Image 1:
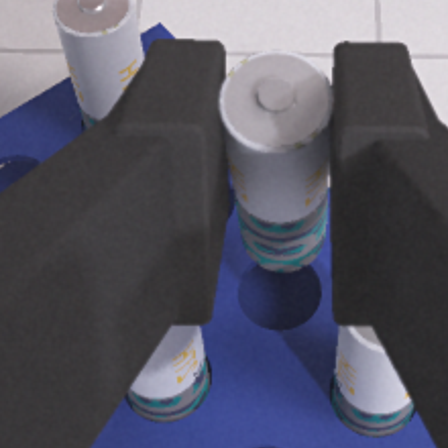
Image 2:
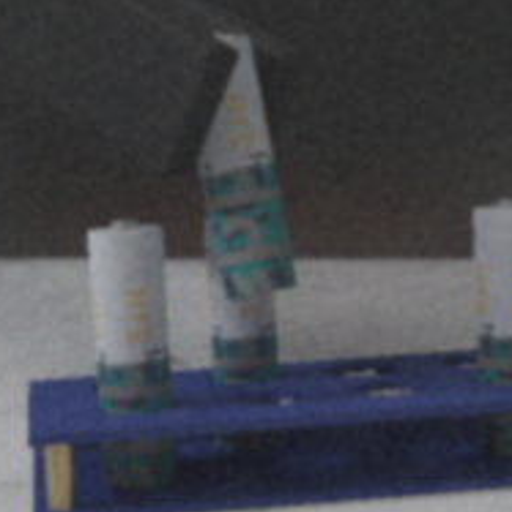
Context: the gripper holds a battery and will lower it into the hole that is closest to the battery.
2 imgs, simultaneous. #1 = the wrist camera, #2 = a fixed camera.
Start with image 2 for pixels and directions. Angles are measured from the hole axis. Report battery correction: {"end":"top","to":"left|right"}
{"end":"top","to":"right"}
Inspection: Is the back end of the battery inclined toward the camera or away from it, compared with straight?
The back end is inclined 6° away from the camera.
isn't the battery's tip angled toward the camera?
yes
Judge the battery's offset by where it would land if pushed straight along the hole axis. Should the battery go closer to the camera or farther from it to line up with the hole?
Farther
